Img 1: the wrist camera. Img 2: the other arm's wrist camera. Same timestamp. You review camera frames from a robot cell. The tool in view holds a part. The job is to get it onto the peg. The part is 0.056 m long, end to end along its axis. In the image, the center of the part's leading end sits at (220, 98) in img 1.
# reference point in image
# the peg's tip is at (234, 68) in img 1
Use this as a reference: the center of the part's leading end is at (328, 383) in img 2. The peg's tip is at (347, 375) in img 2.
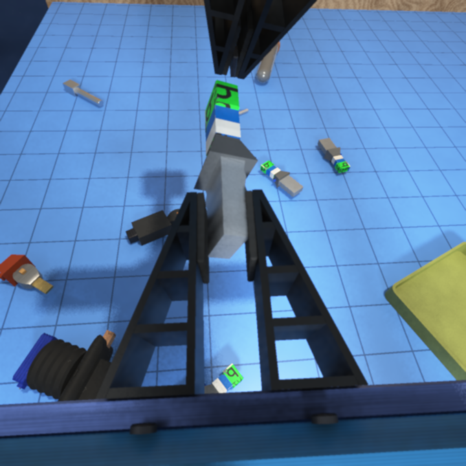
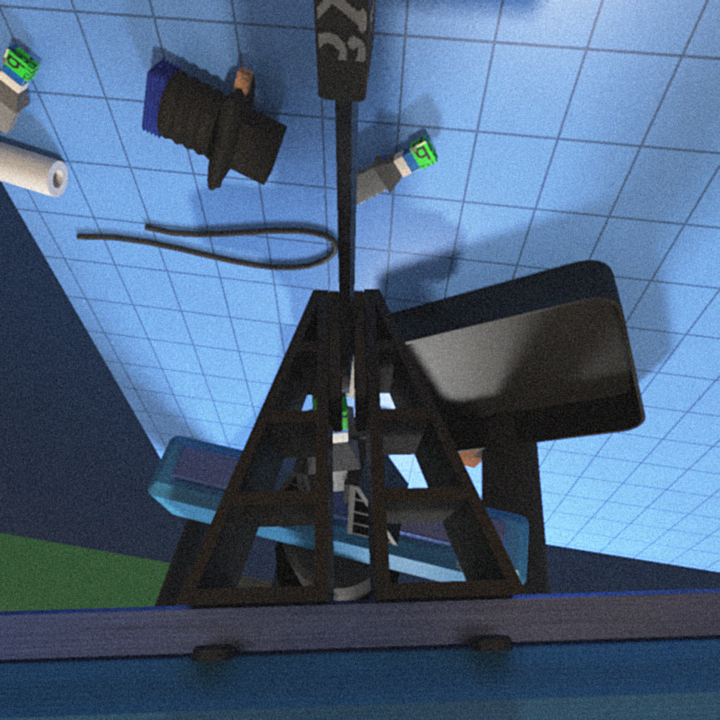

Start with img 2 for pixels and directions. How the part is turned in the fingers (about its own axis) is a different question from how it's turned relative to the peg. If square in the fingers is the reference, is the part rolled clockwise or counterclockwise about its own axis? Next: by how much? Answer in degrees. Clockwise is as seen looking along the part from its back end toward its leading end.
20 degrees clockwise
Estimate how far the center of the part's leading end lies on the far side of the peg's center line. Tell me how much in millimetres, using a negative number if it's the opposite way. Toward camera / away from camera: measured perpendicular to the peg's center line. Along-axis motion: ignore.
5
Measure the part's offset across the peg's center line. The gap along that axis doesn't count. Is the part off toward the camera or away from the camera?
away from the camera
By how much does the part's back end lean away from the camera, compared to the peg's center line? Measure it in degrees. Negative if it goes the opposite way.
0
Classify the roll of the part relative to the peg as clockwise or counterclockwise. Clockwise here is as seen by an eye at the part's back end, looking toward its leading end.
clockwise
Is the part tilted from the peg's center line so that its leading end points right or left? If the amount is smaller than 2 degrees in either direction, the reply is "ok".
ok
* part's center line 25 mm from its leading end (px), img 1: (223, 156)
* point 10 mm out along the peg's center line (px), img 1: (235, 87)
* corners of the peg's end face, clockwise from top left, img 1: (234, 58), (236, 58), (233, 77), (231, 77)
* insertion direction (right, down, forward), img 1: [-0.05, -0.90, 0.44]
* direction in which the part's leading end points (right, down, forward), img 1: [-0.05, -0.90, 0.44]
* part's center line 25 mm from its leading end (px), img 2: (331, 428)
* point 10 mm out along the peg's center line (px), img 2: (347, 398)
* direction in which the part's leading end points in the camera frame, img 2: [0.02, -0.52, -0.85]
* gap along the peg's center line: 11 mm
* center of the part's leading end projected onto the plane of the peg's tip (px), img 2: (326, 357)
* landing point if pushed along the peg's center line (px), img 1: (219, 76)
